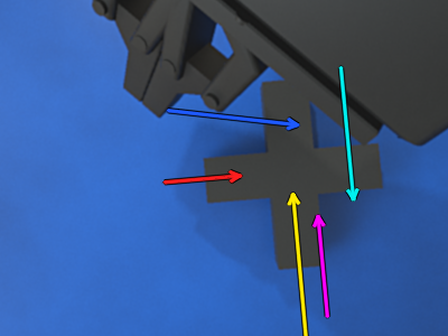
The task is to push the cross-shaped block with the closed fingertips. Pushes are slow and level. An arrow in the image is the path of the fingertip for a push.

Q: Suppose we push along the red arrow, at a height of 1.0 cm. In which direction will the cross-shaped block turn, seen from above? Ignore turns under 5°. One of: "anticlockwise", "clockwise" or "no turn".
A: no turn
